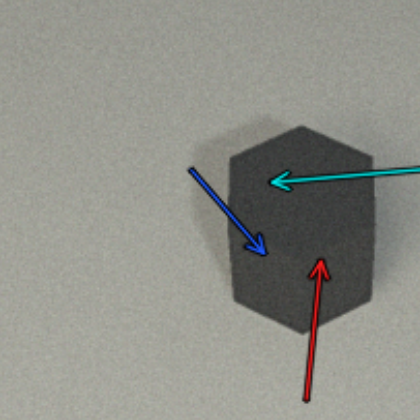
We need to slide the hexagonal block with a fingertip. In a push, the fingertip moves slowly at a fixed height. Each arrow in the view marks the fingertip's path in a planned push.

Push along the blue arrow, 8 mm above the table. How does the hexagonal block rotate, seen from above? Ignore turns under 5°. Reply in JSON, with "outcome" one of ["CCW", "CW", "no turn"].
{"outcome": "CCW"}
